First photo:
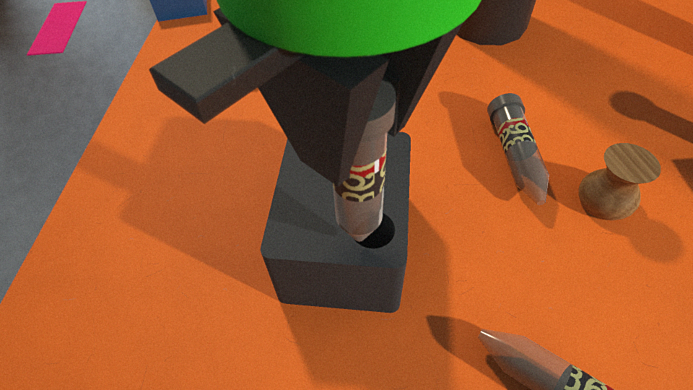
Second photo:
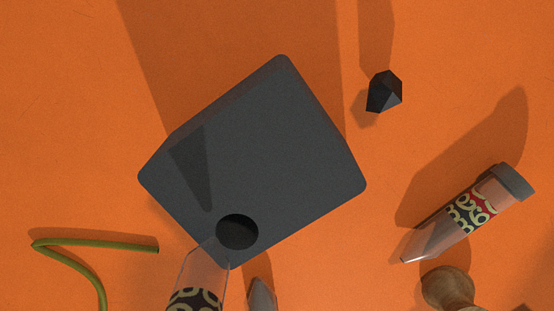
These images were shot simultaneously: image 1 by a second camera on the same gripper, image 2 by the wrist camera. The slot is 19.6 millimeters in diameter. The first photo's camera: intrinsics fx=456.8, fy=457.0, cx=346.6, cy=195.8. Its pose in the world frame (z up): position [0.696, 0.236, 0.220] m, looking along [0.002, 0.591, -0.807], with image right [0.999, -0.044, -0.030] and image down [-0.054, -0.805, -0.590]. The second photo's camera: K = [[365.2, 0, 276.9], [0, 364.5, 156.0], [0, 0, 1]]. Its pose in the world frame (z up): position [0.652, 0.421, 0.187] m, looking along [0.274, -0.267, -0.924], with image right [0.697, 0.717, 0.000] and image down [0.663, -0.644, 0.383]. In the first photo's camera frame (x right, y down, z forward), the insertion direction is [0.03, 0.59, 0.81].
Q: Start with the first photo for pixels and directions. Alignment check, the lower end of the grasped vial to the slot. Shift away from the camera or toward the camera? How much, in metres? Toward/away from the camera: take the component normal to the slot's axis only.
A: Away, 0.0076 m
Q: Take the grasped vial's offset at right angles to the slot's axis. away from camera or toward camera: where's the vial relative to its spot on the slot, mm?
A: toward camera, 7.6 mm
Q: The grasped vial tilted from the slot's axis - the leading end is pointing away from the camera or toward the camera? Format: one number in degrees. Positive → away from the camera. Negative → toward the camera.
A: 0
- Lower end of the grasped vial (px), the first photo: [359, 236]
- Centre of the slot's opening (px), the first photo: [372, 229]
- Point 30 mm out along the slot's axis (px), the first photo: [374, 188]
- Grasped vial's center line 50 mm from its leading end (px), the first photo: [358, 159]
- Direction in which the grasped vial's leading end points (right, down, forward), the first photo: [0.03, 0.59, 0.81]
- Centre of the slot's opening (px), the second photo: [236, 232]
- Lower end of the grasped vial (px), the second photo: [213, 240]
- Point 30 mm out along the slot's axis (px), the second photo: [228, 278]
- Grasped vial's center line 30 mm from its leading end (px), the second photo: [200, 290]
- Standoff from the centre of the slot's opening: 0.0060 m
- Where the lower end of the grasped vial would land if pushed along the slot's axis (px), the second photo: [215, 233]
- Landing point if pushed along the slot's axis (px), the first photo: [359, 244]
